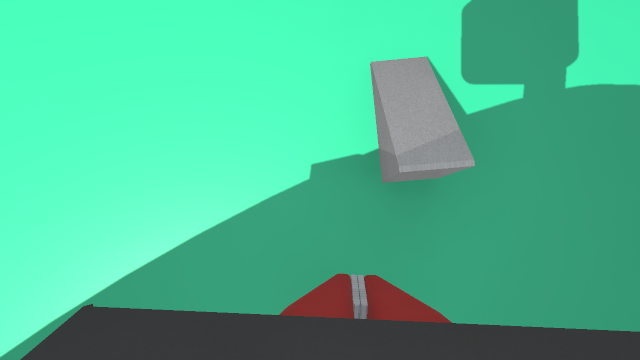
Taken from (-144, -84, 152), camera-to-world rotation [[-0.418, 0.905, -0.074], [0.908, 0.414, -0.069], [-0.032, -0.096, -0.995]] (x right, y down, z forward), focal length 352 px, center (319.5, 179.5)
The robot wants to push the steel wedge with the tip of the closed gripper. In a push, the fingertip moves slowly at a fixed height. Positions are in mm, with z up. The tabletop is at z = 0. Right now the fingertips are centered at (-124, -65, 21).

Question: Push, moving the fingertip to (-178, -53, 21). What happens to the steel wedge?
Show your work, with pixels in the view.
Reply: The push goes from (356, 284) to (444, 164).
In the view, it goes mostly up.
The center of mass is at (412, 130). Projected to the push's height, it's at (417, 125).
The push's line passes right of the center of mass.
Pushing up, right of the center of mass, turns it counterclockwise.
Answer: It slides, and turns counterclockwise by about 10° (seen from above).

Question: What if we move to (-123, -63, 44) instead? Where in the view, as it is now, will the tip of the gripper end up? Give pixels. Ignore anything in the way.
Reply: (365, 308)

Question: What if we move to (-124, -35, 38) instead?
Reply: (448, 338)
